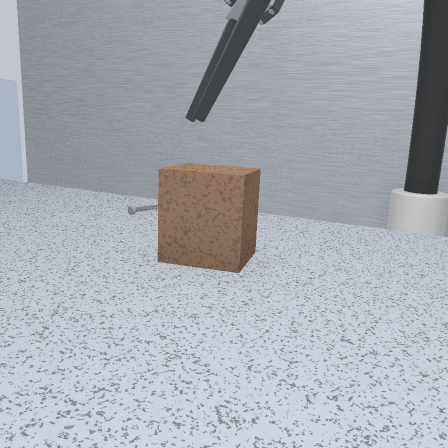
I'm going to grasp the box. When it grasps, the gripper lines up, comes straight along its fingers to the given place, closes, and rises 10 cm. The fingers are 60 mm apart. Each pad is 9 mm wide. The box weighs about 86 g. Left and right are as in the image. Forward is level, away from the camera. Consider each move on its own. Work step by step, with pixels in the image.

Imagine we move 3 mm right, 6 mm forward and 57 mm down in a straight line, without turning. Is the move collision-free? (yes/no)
Path of the gripper's tip: (193, 120) to (196, 188)
Height above the table: 117 mm to 60 mm
After 38 mm, a finger hits the box at (203, 172).
Answer: no

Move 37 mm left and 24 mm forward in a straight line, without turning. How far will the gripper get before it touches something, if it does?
Path of the gripper's tip: (193, 120) to (153, 118)
Height above the table: 117 mm to 117 mm
Nothing is in the way.
Answer: All the way

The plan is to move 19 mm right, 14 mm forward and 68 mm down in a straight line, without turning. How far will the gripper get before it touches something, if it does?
Path of the gripper's tip: (193, 120) to (213, 200)
Height above the table: 117 mm to 49 mm
After 40 mm, a finger hits the box at (214, 172).
Answer: About 40 mm
